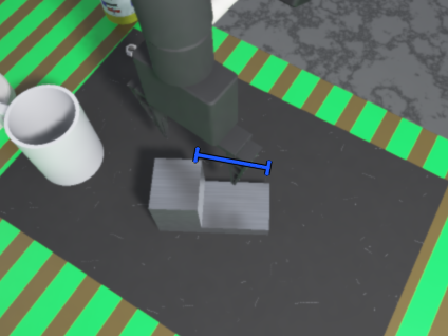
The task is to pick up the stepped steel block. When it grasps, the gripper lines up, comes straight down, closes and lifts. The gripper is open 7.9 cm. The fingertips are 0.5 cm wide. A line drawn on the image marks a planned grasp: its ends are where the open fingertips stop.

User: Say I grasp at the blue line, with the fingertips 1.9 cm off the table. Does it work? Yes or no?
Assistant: No
